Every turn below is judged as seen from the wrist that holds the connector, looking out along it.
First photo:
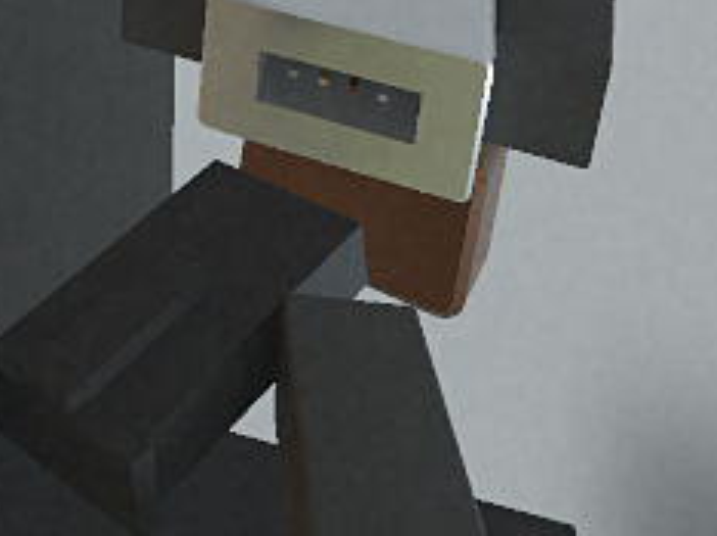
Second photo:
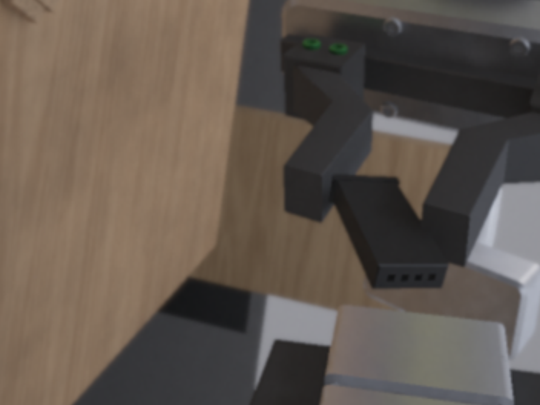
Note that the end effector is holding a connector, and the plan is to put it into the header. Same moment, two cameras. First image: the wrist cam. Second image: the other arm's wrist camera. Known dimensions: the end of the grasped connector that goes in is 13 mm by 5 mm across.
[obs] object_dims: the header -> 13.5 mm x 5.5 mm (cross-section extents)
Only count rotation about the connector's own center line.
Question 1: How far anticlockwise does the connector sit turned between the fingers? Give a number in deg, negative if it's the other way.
10

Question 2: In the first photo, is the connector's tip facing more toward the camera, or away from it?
Away

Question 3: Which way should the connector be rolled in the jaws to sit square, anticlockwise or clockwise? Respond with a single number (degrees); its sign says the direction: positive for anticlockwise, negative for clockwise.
-10
